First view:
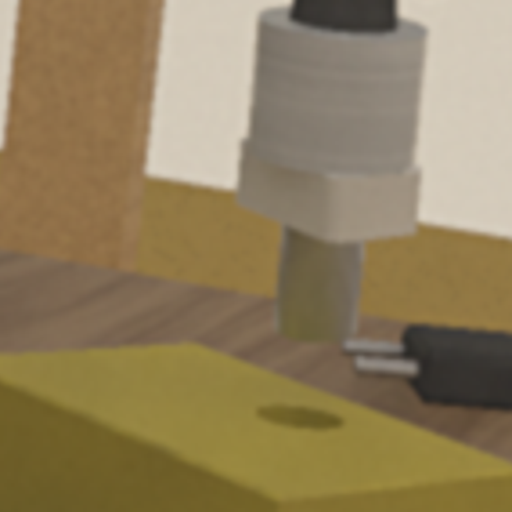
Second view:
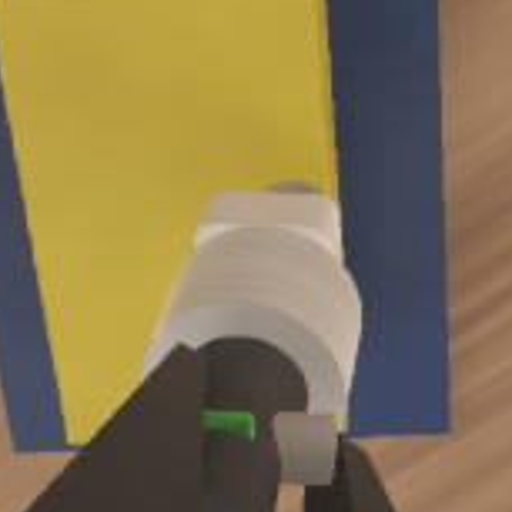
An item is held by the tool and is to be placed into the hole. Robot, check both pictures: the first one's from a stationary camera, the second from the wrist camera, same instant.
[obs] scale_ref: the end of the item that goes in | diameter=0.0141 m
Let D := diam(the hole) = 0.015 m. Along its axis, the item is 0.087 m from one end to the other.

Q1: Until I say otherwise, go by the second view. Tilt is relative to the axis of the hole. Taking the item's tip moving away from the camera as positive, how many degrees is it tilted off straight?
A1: -4°
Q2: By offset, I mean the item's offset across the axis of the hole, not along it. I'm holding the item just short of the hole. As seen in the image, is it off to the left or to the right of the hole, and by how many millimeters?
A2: To the right, 8.8 mm
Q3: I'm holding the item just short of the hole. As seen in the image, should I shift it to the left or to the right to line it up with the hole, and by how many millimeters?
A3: To the left, 8.8 mm
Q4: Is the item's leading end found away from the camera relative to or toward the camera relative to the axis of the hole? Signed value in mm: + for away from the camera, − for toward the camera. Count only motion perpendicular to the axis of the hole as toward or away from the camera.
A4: -14.2
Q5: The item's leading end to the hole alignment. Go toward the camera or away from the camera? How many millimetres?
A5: Away, 14.2 mm
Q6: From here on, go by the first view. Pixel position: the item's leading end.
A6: (314, 331)
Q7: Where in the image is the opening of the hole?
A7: (299, 417)
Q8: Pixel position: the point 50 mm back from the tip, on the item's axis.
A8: (341, 38)
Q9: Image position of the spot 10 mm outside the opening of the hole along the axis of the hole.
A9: (307, 357)
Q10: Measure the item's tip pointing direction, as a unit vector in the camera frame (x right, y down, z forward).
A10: [-0.10, 0.96, 0.28]
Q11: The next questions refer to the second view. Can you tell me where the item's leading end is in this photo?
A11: (294, 218)
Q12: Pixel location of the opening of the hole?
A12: (234, 261)
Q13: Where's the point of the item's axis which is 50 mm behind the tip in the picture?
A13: (246, 382)
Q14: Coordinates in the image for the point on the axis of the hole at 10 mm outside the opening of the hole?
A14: (229, 286)
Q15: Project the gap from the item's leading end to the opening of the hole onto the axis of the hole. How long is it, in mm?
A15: 11.0 mm
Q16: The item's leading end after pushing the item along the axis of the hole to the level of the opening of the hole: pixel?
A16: (296, 192)
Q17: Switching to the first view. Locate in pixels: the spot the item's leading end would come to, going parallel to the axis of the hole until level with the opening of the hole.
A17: (306, 394)
